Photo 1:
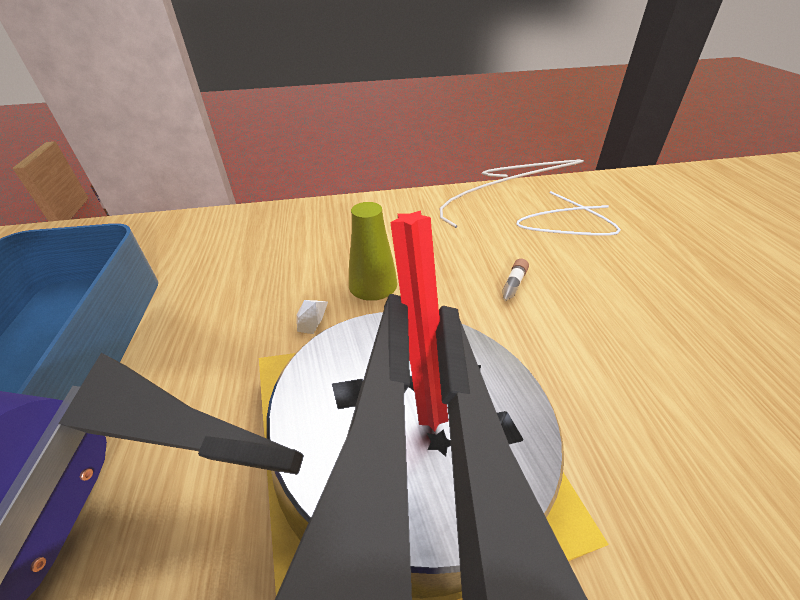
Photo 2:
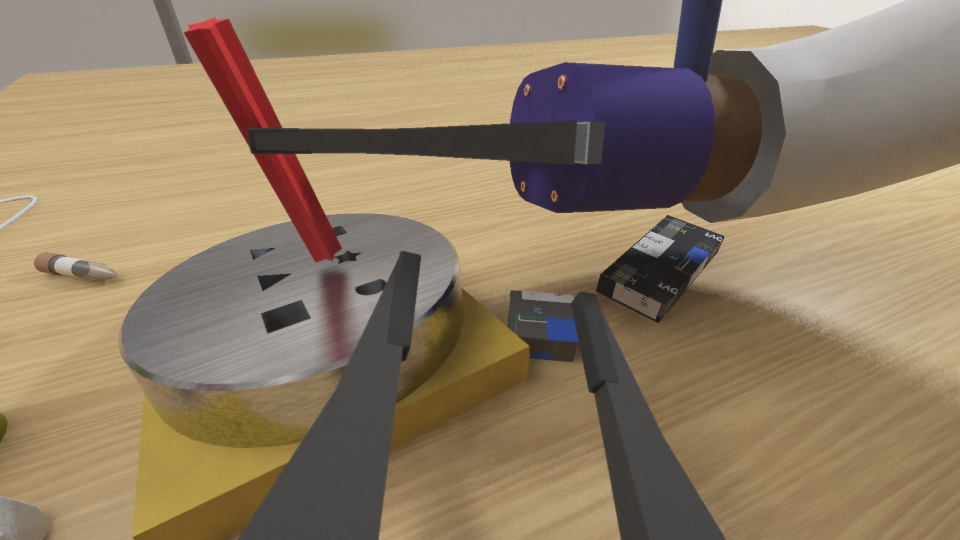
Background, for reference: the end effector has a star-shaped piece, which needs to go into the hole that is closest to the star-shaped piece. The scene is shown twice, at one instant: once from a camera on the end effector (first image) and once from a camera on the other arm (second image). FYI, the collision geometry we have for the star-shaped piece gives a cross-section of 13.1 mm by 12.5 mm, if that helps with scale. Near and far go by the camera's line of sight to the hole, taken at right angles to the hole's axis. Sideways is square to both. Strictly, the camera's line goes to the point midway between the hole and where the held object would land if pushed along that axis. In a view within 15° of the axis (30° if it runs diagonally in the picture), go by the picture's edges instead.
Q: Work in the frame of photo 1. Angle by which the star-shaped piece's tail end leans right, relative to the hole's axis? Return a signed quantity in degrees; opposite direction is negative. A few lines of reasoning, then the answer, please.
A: Leading end at [433, 419]
50 mm back along its center line: [422, 327]
If it were straight, that would be at [456, 340]
The difference has a component of 36.9 px left
At about 2.68 px/mm, that's 36.9 / 2.68 = 13.8 mm
Its tail end leans asin(13.8 / 50) = 16° that way, so its leading end points right
=> -16
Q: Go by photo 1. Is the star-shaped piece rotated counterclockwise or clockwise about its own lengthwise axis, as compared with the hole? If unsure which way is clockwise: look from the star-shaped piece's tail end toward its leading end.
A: clockwise
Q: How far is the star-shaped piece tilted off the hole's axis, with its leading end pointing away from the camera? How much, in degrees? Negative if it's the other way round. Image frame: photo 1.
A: -3
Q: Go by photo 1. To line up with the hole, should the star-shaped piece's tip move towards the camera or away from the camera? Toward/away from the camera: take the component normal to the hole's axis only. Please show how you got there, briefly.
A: Photo 1: leading end at [433, 419], hole at [439, 442]
Photo 2: leading end at [327, 253], hole at [347, 256]
Let g be the gap along the axis, d the offset away from photo 1's camera, and s the offset to the right in photo 1
s ≈ -5.7 mm
In photo 1 it looks 7.9 mm out along the axis: 0.56 g + 0.83 d + 0.02 s = 7.9
In photo 2 it looks 3.5 mm out along the axis: 0.9 g + 0.19 d + 0.4 s = 3.5
Solving: g = 5.1 mm, d = 6.2 mm
=> towards
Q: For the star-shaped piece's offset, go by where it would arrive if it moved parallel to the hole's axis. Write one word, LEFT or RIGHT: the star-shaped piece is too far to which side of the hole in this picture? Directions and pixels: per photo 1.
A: LEFT
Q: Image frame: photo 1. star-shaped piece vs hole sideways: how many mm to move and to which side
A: 5.7 mm, right
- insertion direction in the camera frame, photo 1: [-0.12, 0.77, 0.63]
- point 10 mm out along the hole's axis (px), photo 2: [342, 237]
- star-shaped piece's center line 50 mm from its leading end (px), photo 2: [275, 156]
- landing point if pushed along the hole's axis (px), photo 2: [329, 263]
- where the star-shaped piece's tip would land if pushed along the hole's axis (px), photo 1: [431, 426]
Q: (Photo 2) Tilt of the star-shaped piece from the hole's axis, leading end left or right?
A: right
